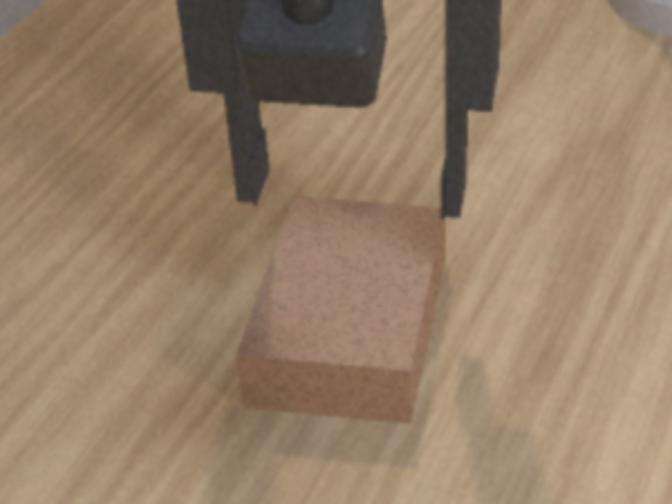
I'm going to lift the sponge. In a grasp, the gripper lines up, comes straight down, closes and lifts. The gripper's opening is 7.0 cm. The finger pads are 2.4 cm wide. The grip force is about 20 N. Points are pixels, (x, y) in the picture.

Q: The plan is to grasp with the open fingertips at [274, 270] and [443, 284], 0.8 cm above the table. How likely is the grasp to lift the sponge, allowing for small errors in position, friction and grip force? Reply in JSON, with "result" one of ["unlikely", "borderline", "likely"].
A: {"result": "likely"}
